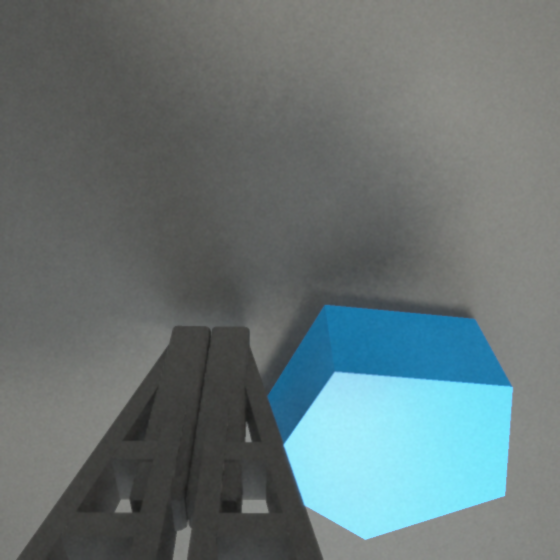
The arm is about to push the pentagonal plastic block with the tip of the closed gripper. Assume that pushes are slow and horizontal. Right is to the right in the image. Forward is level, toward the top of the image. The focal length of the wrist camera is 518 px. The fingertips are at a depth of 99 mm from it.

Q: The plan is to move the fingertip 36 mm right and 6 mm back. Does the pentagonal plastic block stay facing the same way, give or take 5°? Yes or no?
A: No

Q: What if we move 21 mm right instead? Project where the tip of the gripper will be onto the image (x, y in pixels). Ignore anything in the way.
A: [320, 339]
